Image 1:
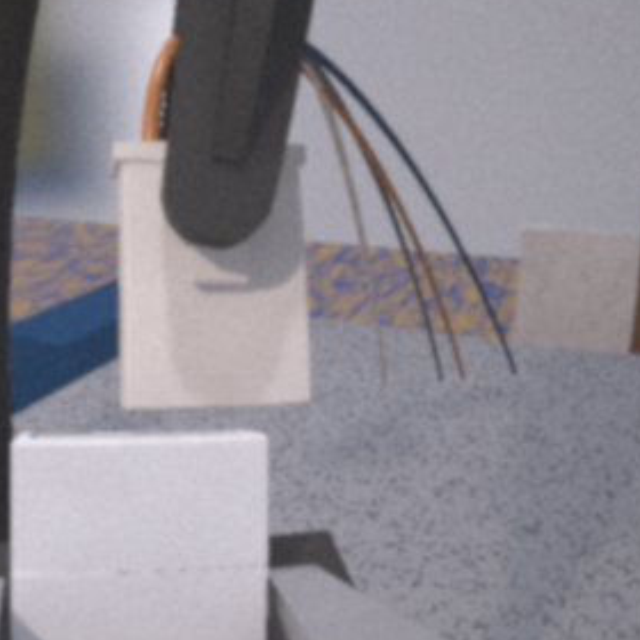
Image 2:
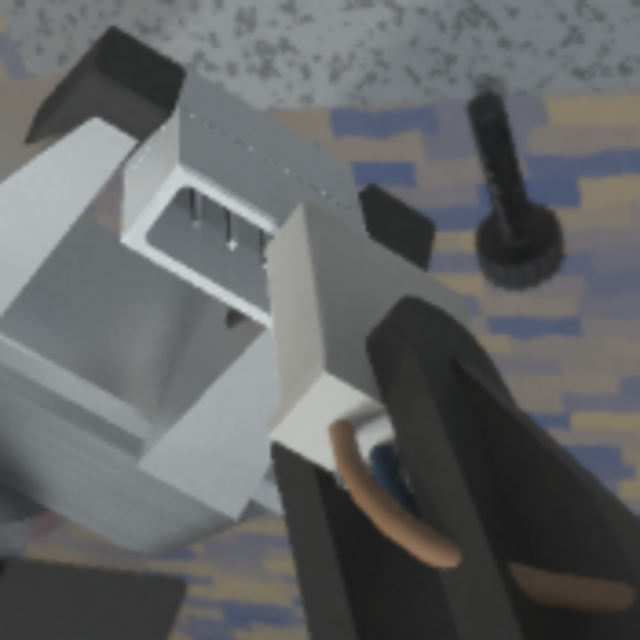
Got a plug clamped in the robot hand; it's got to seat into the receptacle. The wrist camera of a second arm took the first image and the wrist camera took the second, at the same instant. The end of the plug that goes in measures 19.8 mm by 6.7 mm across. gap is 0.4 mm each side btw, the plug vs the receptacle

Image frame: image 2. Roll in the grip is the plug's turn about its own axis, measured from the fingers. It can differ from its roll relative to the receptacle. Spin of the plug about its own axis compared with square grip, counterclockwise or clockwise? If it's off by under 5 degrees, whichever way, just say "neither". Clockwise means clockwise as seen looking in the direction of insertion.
neither

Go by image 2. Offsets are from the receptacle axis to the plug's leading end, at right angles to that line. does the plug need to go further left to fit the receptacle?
yes
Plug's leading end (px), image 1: (215,407)
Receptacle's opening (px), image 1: (136,435)
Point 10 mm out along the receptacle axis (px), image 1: (135,333)
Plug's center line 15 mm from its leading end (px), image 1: (211,269)
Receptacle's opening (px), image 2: (250,263)
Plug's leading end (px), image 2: (366,274)
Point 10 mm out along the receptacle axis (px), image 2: (255,321)
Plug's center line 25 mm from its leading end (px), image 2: (398,438)
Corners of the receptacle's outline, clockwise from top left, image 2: (183,181), (358,285), (312,340), (140,240)
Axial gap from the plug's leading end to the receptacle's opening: 2 mm
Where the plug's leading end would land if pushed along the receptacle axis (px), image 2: (364,261)
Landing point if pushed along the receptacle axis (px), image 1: (215,429)

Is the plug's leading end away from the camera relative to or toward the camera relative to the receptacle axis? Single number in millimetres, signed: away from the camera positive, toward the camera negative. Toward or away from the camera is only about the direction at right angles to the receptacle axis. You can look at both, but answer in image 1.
+8

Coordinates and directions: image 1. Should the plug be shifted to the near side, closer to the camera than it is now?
Yes

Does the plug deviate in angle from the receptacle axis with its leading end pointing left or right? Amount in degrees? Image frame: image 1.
0 degrees
